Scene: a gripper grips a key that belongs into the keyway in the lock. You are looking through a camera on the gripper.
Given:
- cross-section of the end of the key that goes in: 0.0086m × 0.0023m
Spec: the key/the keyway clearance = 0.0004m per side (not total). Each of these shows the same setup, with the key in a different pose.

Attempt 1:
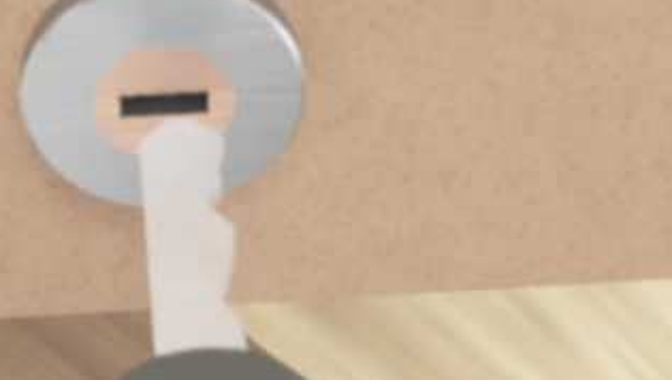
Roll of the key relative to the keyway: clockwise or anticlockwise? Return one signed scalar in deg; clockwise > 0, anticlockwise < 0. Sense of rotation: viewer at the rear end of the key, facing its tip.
0.0
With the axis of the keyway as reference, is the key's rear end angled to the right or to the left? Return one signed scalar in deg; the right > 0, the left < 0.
0.0

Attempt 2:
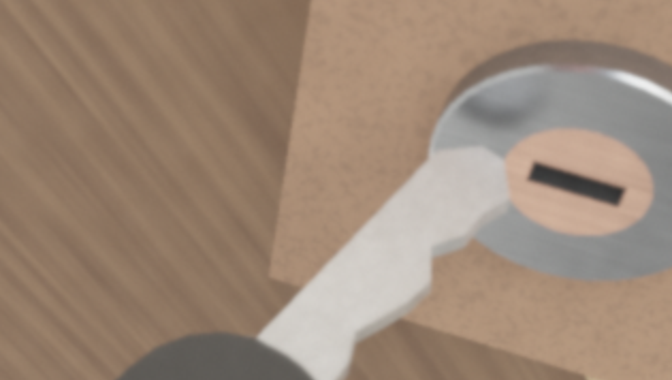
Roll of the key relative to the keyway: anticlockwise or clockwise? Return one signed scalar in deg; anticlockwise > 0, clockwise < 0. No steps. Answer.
4.7
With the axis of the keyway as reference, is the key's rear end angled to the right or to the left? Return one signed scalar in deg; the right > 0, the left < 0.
-23.5

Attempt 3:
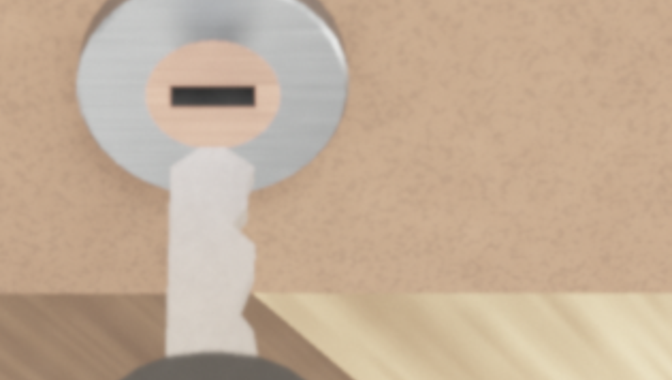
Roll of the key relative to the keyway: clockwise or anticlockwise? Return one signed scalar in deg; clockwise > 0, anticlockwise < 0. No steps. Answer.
0.0
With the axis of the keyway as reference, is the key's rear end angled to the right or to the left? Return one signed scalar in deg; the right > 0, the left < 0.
0.0
